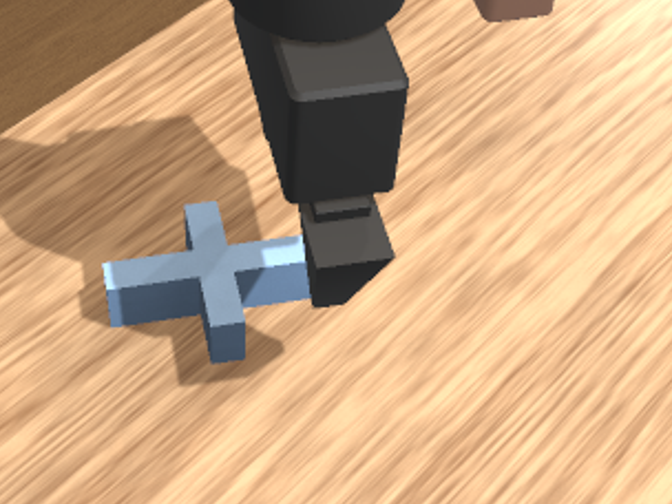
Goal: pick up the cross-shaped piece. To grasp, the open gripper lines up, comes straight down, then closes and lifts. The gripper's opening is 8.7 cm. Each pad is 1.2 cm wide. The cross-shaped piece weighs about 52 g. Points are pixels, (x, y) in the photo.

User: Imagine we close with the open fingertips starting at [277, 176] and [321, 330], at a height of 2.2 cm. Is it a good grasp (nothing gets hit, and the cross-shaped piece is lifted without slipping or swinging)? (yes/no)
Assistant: yes
